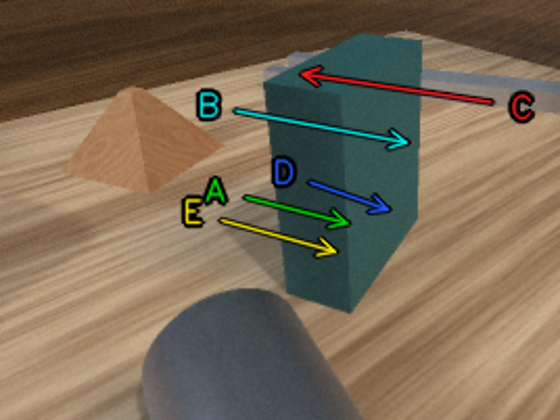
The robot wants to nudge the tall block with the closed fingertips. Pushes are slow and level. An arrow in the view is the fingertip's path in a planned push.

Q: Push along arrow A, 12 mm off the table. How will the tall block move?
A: It slides along with almost no turn.
